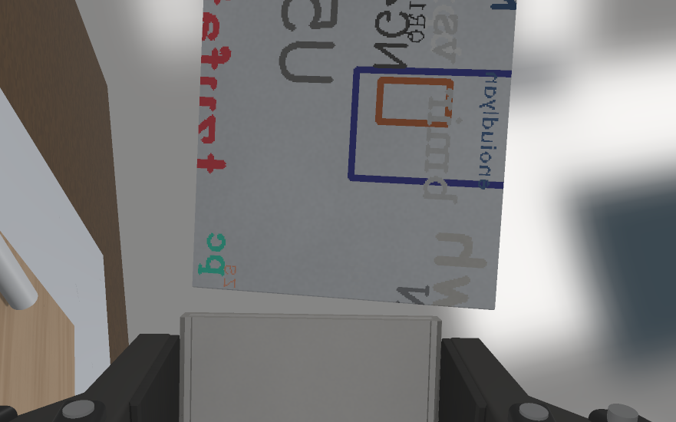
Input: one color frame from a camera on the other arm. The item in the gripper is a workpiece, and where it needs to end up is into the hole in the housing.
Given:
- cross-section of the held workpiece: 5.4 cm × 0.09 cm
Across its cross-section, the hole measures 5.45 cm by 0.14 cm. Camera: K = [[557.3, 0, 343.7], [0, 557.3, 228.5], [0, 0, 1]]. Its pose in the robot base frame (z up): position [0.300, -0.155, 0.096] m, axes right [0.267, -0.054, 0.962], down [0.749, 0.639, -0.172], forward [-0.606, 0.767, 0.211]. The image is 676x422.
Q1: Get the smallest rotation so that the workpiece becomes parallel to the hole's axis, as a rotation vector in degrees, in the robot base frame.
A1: [1, -1, -1]
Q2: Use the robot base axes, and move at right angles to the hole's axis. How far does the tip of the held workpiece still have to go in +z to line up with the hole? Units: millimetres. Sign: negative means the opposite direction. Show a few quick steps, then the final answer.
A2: Move right ≈ -5.1 mm, along [0.27, -0.01, 0.96]
Move away from the camera ≈ 27.8 mm, along [-0.65, 0.73, 0.19]
z: -5.1 × 0.96 + 27.8 × 0.19 = 0.4 mm
Final answer: 0.4
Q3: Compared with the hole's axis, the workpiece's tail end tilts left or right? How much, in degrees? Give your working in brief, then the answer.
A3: Leading end at (338, 298)
50 mm back along its center line: (354, 11)
If it were straight, that would be at (346, 11)
The difference has a component of 7.9 px right
At about 5.79 px/mm, that's 7.9 / 5.79 = 1.4 mm
Its tail end leans asin(1.4 / 50) = 2° that way, so its leading end points left
Final answer: Right, 2 deg
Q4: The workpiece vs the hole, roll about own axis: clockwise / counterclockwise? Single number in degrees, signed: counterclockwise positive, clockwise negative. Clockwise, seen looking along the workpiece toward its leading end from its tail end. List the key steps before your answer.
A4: Across its leading end, its midline runs from (200, 287) to (486, 309)
Matched to the hole, that would run from (192, 291) to (480, 304)
So it's rolled about 10° clockwise
Final answer: -10
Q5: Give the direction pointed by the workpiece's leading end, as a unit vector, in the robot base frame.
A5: [0.70, 0.68, -0.21]
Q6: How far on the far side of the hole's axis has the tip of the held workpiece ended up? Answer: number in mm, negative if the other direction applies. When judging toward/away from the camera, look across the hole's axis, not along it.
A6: -27.8
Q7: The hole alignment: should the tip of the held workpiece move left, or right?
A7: Left
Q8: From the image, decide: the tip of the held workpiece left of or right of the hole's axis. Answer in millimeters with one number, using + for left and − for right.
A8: -5.1
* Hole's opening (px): (312, 316)
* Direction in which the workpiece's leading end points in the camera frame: [-0.05, 1.00, 0.06]
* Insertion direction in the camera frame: [-0.03, 1.00, 0.05]
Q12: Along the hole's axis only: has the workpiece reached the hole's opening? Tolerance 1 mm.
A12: No
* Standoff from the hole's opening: 9.3 mm
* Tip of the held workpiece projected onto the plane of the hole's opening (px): (337, 349)
